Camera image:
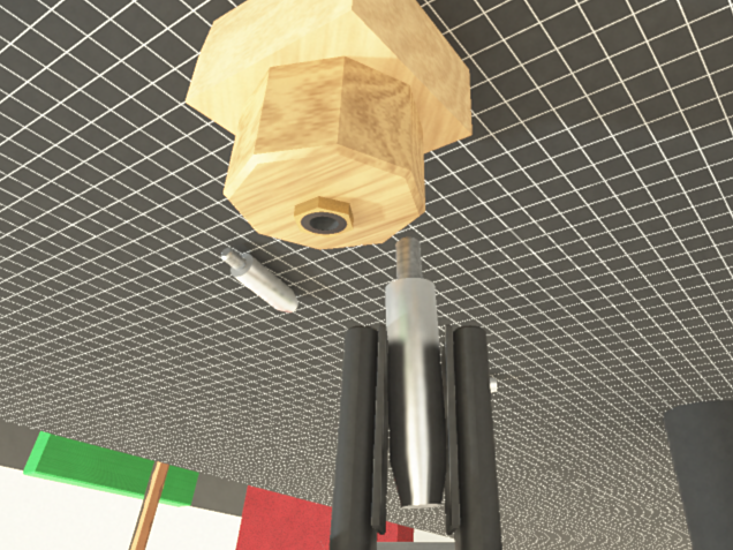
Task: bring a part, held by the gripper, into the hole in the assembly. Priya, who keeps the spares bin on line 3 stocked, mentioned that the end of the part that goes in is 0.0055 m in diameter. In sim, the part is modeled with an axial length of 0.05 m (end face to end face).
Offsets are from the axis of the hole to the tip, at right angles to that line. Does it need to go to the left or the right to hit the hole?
left
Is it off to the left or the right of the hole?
right
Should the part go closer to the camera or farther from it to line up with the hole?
Closer
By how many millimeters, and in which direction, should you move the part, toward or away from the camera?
7 mm toward the camera
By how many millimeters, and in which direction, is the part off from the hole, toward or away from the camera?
7 mm away from the camera
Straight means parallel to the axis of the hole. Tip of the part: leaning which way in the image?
Left
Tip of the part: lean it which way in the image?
Right
